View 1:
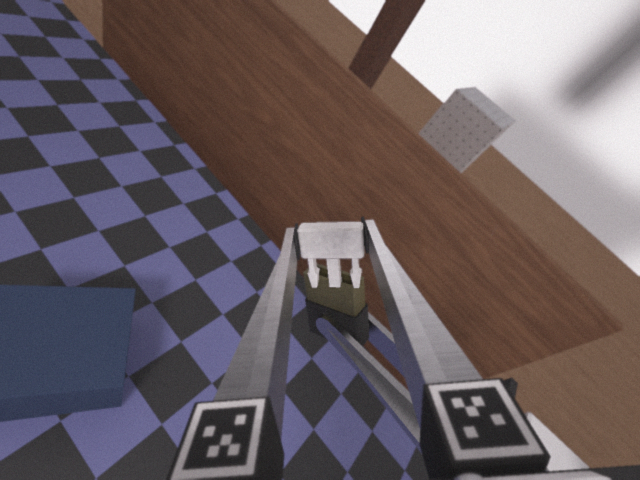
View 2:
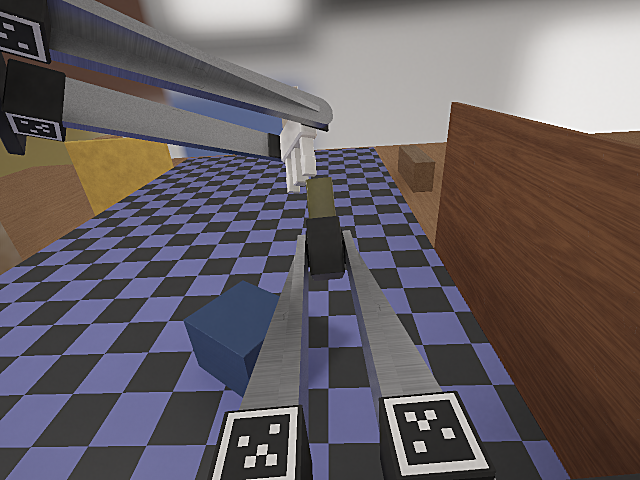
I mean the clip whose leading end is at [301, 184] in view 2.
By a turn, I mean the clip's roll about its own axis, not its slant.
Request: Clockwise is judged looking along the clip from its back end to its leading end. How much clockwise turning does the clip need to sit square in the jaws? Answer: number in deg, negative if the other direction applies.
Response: -11

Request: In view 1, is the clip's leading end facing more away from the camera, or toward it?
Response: away

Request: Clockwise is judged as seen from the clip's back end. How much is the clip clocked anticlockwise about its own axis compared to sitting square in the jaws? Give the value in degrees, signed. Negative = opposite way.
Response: -11
